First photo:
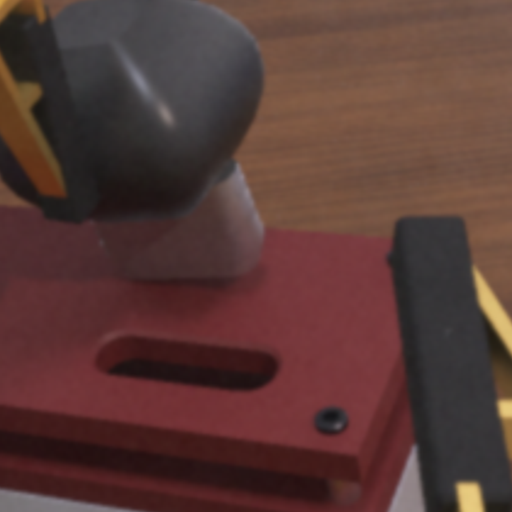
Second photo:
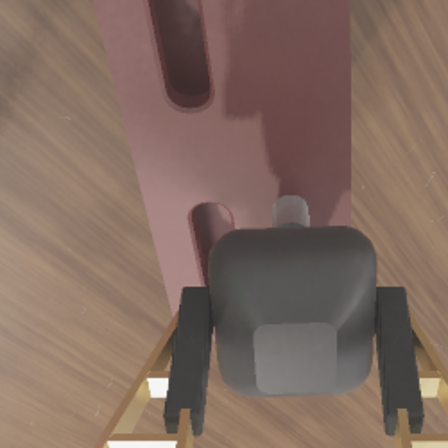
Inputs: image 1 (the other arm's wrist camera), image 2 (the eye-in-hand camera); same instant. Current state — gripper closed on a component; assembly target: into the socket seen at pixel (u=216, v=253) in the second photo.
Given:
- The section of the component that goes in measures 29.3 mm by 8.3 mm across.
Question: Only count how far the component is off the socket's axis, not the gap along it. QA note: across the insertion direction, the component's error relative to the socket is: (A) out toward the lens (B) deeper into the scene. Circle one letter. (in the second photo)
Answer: A
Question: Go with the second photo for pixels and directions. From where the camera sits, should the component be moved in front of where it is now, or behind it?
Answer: behind
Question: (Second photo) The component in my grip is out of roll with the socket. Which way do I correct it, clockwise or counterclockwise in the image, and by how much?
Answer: Counterclockwise, by 2°.
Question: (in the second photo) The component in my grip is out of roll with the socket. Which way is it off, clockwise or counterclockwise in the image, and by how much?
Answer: Clockwise, by 2°.
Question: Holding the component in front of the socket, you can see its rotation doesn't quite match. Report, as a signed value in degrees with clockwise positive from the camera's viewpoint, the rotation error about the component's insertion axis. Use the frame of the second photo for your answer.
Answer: +2 degrees
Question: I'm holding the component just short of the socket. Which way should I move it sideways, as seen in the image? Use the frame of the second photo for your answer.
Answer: Left.
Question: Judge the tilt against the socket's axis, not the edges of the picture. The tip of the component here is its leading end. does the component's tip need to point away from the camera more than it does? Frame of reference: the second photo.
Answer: no
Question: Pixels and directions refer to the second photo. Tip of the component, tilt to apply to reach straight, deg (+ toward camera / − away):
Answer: 11°
